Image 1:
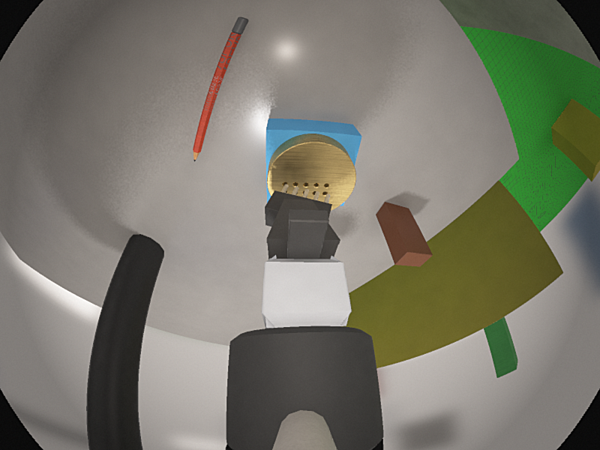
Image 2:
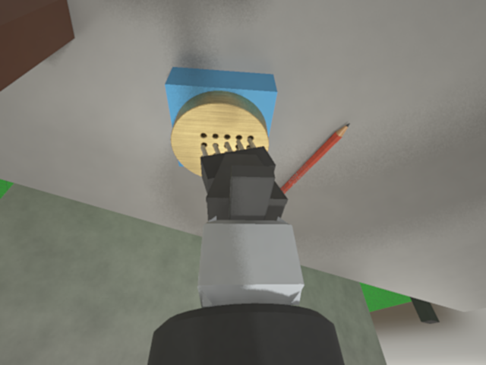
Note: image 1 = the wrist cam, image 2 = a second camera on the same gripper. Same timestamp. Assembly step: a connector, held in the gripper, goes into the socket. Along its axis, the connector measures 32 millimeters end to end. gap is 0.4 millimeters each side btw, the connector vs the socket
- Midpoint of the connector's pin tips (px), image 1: (306, 194)
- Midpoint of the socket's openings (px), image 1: (305, 189)
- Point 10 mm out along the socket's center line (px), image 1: (306, 197)
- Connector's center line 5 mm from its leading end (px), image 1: (304, 198)
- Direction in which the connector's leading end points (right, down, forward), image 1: [0.27, -0.70, 0.67]
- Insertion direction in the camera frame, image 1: [-0.06, -0.73, 0.68]
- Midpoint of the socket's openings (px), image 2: (227, 141)
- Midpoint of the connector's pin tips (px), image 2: (226, 147)
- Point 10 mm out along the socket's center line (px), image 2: (226, 151)
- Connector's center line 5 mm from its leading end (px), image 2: (228, 152)
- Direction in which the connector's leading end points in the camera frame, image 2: [-0.33, -0.71, 0.62]
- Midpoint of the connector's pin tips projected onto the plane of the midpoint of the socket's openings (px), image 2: (226, 141)
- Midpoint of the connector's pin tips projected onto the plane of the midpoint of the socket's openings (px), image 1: (305, 189)
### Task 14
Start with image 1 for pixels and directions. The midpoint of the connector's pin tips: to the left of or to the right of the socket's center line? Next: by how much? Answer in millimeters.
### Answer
0.2 mm right
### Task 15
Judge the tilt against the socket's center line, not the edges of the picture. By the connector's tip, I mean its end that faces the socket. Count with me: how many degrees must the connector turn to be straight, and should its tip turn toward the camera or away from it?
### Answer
3 degrees, toward the camera.
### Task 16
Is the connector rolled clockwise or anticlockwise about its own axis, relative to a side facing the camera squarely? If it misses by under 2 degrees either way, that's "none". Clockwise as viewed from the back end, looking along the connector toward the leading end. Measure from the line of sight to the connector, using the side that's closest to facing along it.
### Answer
Anticlockwise
